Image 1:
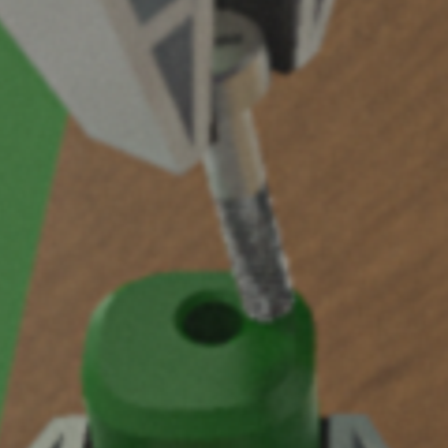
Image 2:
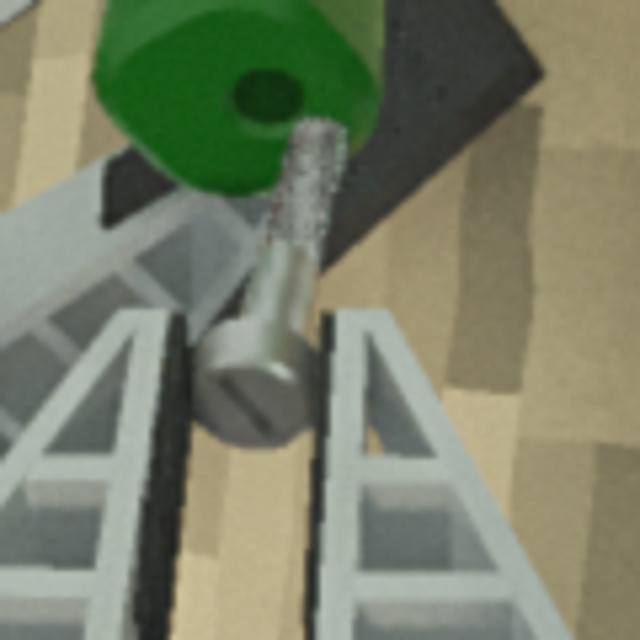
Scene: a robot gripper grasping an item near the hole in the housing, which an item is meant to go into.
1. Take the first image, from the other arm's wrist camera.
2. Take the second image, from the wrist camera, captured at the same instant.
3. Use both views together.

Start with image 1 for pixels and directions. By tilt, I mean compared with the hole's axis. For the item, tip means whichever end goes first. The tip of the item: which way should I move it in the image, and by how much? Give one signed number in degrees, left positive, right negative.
7°
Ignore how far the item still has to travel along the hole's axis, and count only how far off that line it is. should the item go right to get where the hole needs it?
no
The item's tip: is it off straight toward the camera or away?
Away, by 3°.
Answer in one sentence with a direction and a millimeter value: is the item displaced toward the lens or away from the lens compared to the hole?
It is displaced 1 mm away from the lens.
